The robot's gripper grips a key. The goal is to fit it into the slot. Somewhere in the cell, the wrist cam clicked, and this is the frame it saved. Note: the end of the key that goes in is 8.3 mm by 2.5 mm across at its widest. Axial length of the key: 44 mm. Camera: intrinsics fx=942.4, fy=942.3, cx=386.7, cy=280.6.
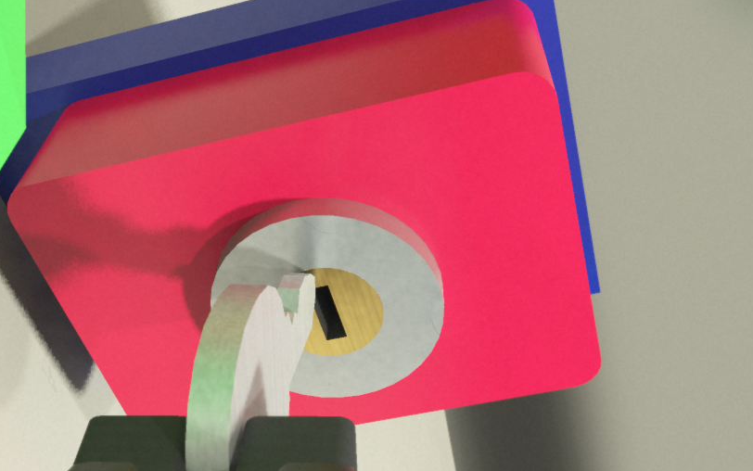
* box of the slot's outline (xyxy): [306, 284, 347, 340]

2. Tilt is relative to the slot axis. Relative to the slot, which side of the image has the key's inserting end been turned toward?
Right

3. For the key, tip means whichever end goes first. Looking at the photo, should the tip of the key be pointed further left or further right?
It should be pointed further left.
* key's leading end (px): [305, 285]

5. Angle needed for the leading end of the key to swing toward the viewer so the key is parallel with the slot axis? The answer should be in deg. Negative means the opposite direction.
13

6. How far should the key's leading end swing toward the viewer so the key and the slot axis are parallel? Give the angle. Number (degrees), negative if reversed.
13
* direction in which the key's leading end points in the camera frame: [0.10, -0.39, 0.92]

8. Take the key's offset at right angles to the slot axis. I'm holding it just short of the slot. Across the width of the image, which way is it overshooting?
To the left.

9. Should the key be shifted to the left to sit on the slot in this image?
No
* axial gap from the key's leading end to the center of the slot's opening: 0.5 mm
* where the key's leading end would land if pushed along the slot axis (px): [305, 283]
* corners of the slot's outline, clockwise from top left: [306, 289], [328, 284], [347, 336], [326, 340]
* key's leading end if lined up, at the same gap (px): [327, 315]

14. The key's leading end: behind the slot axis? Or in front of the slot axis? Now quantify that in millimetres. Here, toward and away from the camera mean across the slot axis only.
in front, 4.4 mm
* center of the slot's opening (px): [327, 313]

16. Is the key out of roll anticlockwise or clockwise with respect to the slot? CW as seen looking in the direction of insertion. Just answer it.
clockwise
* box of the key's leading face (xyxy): [294, 276, 315, 295]
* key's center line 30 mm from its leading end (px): [249, 411]
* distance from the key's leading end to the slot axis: 5.4 mm
